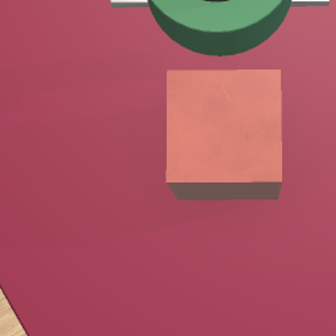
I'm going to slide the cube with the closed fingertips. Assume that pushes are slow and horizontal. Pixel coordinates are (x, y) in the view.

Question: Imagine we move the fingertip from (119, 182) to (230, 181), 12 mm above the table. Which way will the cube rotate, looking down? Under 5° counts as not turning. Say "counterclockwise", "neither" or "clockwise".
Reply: counterclockwise
